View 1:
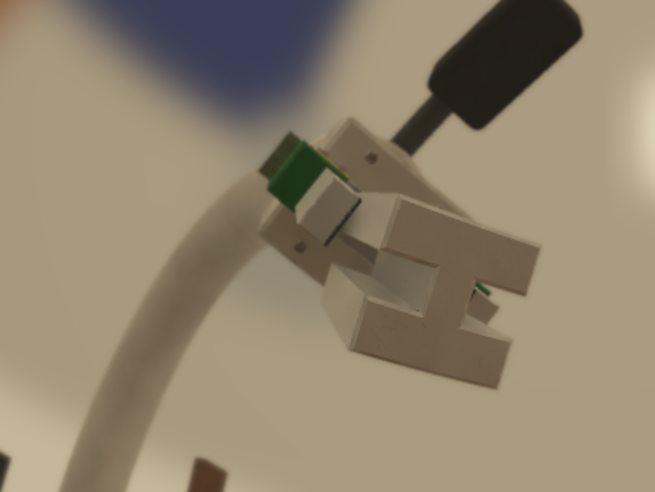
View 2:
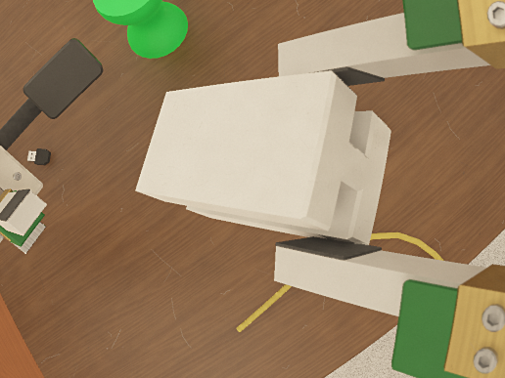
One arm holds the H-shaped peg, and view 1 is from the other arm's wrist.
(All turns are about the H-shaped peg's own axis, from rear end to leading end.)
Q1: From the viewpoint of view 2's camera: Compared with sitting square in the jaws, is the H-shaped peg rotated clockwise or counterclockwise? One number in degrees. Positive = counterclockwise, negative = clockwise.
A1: -19

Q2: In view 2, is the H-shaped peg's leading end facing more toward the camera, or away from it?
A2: away
